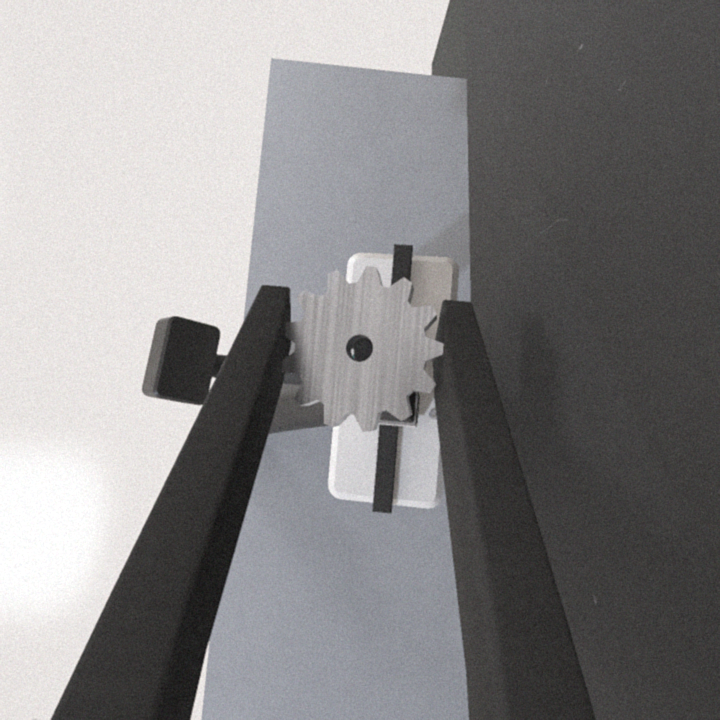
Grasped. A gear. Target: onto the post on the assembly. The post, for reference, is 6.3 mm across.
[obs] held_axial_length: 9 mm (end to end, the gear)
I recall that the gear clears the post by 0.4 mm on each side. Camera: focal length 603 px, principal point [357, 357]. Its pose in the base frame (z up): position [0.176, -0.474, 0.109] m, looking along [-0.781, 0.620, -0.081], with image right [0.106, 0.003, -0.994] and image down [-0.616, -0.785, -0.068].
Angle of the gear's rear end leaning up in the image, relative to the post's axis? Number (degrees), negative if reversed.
+1
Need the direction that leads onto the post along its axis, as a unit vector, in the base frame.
[-0.81, 0.58, -0.09]
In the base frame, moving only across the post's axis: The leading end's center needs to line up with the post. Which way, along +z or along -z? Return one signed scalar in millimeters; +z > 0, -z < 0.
0
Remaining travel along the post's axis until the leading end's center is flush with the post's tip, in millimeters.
Hard to tell from nearly end-on: roughly 4 to 22 mm. A look from the side would help.
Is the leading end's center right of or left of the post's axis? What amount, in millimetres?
0 mm
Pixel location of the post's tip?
[364, 351]
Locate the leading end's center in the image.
[364, 351]
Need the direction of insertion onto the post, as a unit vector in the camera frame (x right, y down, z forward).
[0.00, 0.05, 1.00]
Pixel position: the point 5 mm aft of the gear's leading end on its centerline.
[361, 349]
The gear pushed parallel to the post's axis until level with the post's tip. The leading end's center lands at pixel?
[364, 352]
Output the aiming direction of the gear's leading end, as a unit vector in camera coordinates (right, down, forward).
[0.15, 0.07, 0.99]
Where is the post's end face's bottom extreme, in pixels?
[364, 362]
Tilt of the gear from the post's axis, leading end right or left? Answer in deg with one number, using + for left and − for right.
-9
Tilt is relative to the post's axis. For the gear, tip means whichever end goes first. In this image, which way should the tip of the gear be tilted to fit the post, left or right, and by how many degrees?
Left, 9 degrees
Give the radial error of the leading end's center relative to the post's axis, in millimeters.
0 mm
